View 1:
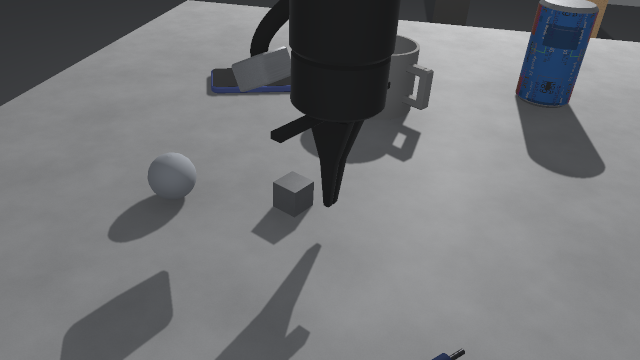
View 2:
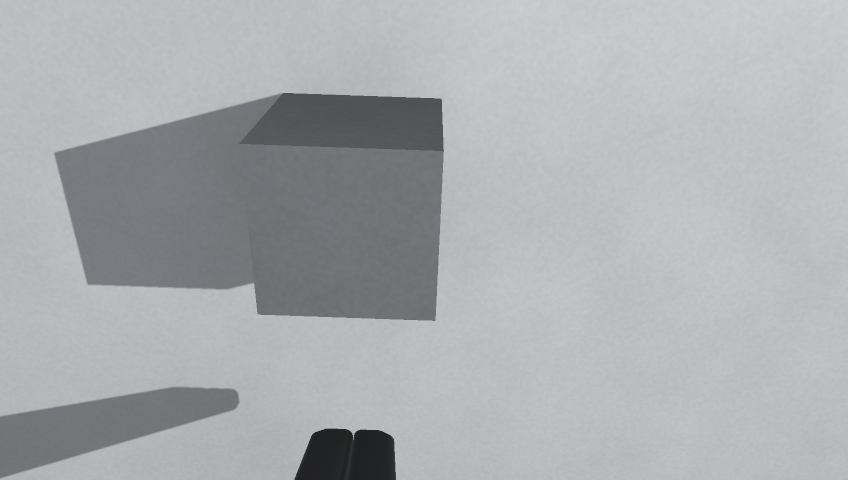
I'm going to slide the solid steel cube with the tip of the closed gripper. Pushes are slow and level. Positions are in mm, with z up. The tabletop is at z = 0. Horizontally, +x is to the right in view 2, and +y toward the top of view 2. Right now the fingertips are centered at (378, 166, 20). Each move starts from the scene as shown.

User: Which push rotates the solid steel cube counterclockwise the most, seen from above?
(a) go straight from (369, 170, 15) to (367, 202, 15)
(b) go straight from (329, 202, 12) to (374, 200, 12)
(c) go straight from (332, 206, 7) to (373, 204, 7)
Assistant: (b)
